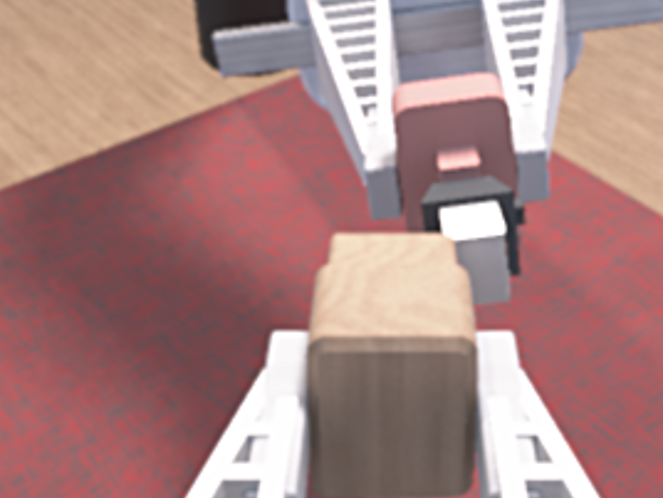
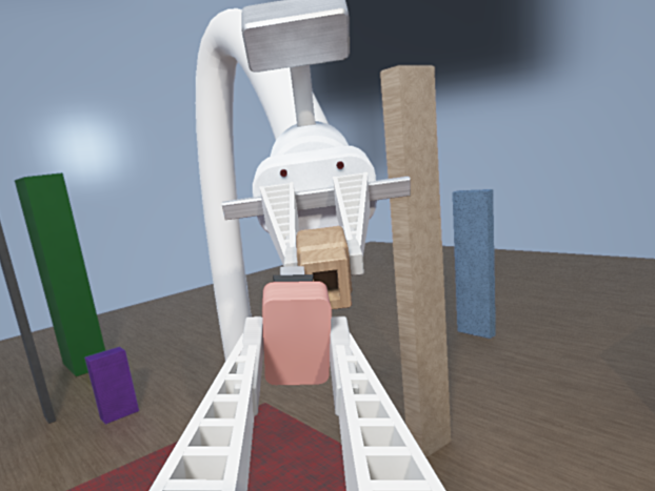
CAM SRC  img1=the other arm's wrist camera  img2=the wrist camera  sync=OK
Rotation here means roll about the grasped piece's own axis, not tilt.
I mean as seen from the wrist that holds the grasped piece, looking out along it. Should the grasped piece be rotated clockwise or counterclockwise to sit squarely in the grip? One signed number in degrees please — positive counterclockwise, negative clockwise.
0
